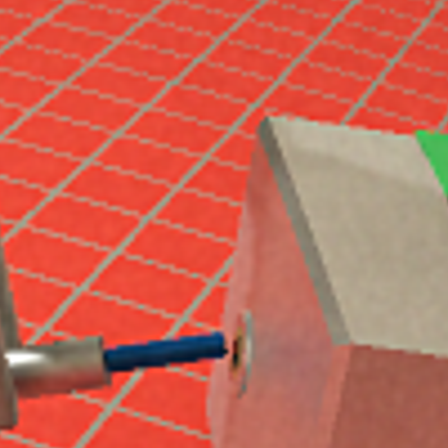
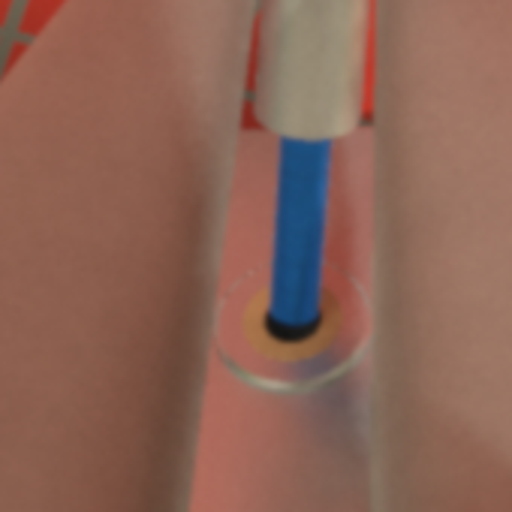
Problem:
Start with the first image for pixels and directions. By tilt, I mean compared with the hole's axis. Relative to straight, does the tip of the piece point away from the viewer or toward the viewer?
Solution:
toward
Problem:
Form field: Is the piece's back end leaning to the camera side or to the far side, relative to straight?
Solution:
The back end leans 16° to the far side.
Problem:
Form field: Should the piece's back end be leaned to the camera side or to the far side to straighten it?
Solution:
The back end should be leaned 16° to the camera side.
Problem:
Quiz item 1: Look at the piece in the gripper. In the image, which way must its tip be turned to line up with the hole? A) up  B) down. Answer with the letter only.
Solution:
B
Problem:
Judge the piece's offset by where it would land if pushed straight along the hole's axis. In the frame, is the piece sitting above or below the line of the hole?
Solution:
Above
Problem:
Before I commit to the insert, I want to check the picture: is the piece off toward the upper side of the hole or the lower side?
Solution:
It's off toward the upper side in the picture.
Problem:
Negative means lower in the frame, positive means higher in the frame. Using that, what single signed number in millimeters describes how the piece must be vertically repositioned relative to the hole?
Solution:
-1.0 mm
